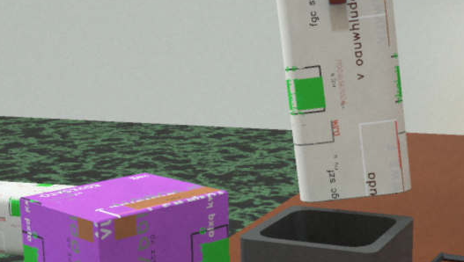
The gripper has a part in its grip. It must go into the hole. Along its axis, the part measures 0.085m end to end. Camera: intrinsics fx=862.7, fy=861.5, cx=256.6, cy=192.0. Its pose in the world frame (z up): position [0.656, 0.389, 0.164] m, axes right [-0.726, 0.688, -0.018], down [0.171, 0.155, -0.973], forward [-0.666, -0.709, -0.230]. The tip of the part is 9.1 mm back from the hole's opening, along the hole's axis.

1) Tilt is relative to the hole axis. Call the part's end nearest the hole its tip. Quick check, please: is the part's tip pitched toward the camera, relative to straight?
Yes

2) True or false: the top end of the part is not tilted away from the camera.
False

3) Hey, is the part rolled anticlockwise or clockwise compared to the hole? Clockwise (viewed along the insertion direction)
anticlockwise

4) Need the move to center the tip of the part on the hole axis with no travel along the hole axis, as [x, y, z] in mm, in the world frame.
[23.9, 8.3, 0.0]

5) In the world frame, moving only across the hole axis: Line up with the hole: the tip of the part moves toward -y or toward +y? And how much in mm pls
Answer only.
+y, 8.3 mm

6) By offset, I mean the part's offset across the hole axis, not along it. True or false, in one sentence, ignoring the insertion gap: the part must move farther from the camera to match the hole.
False, it must not move farther from the camera.

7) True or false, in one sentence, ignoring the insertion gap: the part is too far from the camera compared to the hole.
True, it is too far from the camera.

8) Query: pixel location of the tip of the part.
(354, 188)

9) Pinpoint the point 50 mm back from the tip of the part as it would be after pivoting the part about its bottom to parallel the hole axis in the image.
(355, 57)

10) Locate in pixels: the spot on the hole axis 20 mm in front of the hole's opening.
(329, 173)

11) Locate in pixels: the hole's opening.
(329, 226)

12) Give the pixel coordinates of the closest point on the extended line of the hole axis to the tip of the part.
(329, 202)

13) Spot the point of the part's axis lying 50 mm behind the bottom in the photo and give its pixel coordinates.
(340, 58)

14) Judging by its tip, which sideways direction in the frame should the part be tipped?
Left

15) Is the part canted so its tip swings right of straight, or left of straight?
Right

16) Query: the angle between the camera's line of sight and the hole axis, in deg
74°

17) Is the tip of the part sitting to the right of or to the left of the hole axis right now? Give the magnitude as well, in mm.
right, 9.4 mm

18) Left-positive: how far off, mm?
-9.4 mm

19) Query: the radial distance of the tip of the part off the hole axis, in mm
25.3 mm
